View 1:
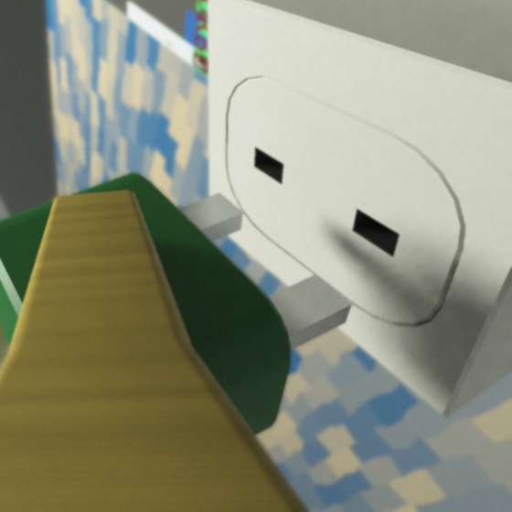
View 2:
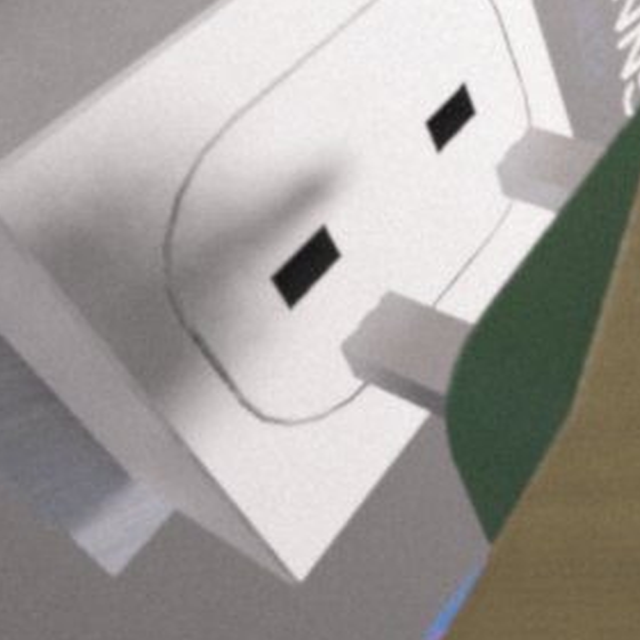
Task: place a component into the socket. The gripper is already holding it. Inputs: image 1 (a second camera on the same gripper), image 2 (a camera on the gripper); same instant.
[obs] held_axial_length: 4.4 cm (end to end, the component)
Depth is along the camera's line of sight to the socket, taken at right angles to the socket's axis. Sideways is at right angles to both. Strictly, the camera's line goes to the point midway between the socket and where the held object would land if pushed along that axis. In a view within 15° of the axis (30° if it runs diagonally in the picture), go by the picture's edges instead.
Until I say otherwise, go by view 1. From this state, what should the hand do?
Swing the component's rear end 4 degrees toward the bottom of the picture, pivoting on its tip. Move the component 4.5 mm toward the top of the picture and 0.9 mm further from the camera. Then slide it straight in.
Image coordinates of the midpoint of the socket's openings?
(316, 195)
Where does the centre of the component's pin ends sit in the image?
(277, 248)
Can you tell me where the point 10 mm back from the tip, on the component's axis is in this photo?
(226, 271)
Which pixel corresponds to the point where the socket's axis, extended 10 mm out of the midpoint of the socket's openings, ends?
(270, 219)
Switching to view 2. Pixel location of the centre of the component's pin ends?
(445, 237)
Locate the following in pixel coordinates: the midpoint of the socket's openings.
(384, 186)
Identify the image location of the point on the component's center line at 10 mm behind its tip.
(536, 270)
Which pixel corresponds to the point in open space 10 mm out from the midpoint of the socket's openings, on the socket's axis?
(459, 212)
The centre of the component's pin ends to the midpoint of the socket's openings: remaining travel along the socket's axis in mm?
12.5 mm
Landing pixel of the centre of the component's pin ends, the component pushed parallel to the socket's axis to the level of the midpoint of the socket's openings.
(349, 203)
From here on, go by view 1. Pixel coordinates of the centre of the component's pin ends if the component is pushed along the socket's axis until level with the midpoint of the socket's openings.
(336, 217)
